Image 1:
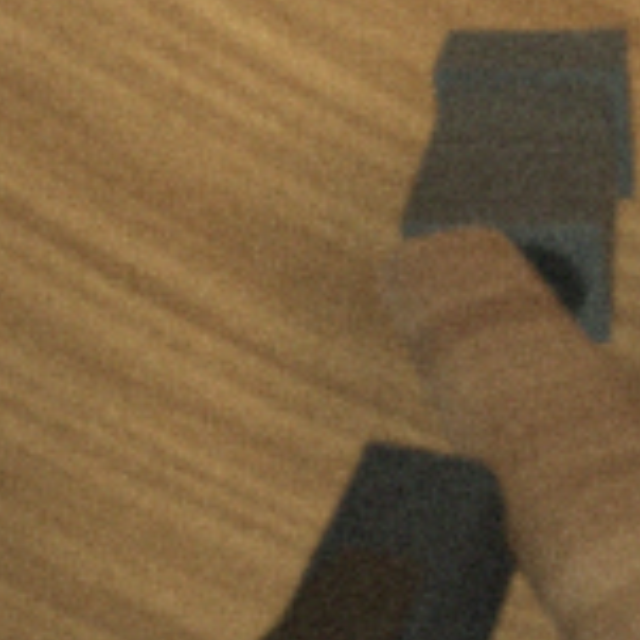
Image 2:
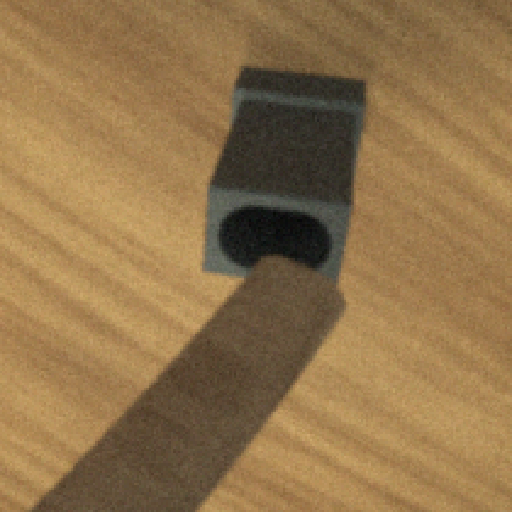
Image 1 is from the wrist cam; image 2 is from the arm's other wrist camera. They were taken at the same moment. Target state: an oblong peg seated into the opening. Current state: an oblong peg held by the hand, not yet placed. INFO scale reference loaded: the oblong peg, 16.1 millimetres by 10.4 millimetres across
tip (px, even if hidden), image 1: (449, 274)
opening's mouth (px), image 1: (506, 289)
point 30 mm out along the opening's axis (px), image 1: (478, 470)
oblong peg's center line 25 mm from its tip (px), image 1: (511, 372)
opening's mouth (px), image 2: (274, 241)
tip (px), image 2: (301, 286)
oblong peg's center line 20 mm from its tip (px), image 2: (232, 375)
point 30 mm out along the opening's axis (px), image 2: (245, 371)
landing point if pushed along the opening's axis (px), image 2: (303, 271)
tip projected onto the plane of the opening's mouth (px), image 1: (454, 252)
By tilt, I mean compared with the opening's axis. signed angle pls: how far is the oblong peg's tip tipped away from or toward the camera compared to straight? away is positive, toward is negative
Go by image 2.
-12°
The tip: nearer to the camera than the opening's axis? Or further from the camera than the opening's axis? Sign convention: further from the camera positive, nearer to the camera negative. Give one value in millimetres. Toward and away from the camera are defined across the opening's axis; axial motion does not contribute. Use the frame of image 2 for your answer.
5
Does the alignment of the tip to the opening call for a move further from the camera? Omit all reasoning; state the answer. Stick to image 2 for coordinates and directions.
no
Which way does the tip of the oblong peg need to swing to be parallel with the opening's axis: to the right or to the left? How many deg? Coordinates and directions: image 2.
22° left
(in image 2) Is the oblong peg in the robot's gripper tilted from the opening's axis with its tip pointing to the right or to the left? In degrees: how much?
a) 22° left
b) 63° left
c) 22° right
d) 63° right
c
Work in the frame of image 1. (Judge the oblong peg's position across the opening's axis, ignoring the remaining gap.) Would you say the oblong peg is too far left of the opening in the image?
Yes
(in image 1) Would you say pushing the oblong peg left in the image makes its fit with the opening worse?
Yes
